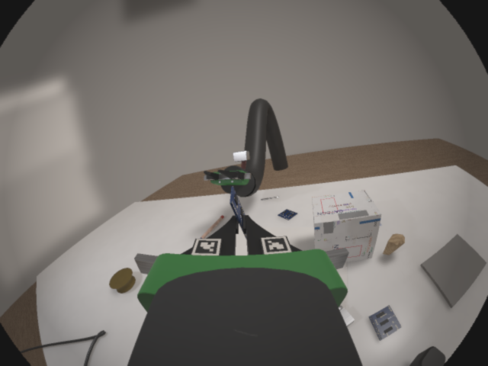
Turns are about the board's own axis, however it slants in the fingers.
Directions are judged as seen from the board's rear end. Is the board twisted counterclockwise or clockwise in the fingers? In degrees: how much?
counterclockwise, 20°
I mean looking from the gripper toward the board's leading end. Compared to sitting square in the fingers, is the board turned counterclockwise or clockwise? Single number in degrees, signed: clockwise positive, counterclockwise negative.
-20
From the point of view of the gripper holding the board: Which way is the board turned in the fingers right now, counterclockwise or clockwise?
counterclockwise
